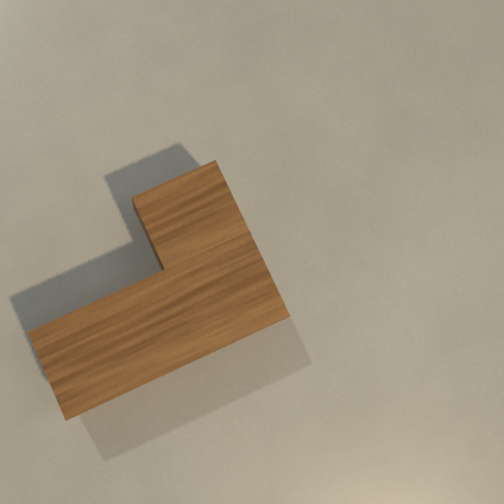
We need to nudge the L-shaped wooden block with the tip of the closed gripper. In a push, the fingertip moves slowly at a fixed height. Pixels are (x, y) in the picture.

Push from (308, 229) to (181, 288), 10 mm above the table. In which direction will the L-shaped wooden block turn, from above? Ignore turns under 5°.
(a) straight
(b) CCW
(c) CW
a
